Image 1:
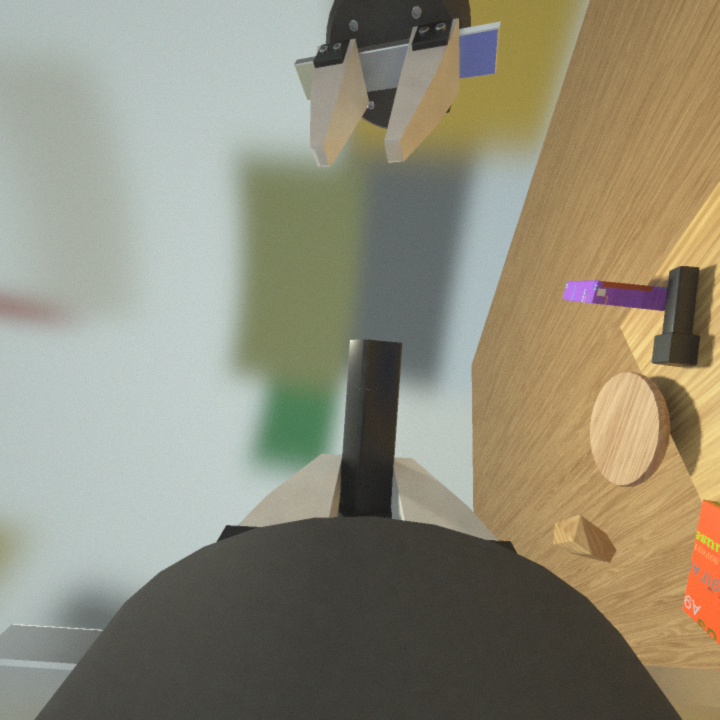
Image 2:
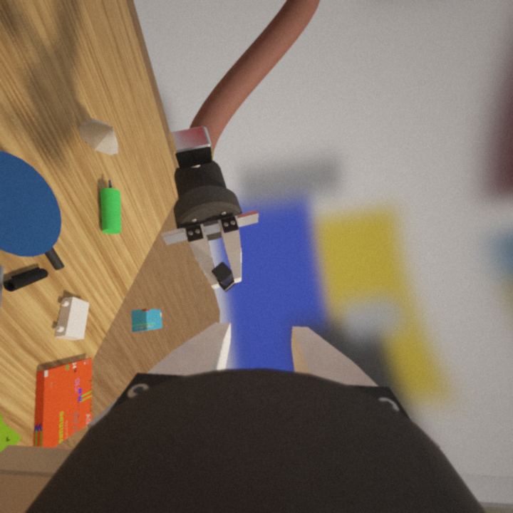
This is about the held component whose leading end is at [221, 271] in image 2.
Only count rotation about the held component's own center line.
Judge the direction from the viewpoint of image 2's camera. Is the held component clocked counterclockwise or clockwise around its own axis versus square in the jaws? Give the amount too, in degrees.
counterclockwise, 26 degrees

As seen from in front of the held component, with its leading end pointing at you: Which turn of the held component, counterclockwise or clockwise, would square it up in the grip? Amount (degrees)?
clockwise, 26 degrees

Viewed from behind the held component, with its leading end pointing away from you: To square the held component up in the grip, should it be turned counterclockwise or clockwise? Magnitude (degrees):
counterclockwise, 26 degrees
